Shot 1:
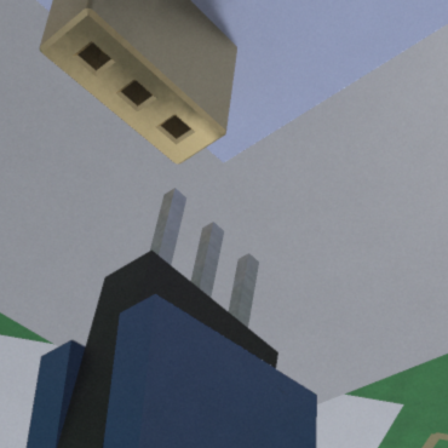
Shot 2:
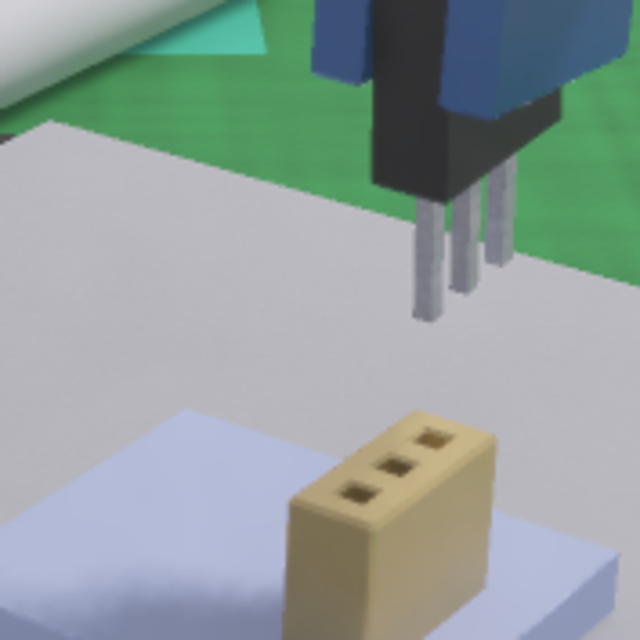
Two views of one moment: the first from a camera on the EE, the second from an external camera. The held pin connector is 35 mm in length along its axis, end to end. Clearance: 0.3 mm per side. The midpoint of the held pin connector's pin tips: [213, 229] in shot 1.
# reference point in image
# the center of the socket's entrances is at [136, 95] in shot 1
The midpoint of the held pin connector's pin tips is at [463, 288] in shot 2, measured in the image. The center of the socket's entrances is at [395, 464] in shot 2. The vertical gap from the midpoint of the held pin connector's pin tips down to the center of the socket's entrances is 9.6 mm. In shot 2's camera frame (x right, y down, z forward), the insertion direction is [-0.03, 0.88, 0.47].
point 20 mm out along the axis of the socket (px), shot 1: [103, 258]
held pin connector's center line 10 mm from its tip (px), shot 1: [196, 308]
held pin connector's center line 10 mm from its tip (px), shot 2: [467, 163]
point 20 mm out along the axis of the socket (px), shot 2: [410, 204]
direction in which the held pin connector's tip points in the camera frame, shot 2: [0.01, 0.85, 0.52]
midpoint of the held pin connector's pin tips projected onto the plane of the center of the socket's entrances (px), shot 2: [455, 406]
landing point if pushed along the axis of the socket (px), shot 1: [222, 158]
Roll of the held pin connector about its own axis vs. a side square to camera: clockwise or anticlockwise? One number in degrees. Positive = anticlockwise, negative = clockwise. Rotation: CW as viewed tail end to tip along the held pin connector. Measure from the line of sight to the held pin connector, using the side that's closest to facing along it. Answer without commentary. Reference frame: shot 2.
-29
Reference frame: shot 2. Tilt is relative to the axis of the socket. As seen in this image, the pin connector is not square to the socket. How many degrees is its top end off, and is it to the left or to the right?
2 degrees, to the left
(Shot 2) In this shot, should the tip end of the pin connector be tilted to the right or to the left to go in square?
It should be tilted to the left.
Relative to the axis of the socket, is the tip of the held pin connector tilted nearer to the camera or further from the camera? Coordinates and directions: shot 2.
further
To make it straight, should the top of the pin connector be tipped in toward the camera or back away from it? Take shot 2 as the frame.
It should be tipped 3 degrees back away from the camera.
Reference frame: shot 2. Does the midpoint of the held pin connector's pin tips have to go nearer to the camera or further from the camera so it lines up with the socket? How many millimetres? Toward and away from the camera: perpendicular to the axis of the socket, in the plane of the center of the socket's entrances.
nearer, 9.8 mm
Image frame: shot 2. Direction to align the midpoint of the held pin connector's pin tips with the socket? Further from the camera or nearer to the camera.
nearer
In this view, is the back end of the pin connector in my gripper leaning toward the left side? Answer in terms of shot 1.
Yes
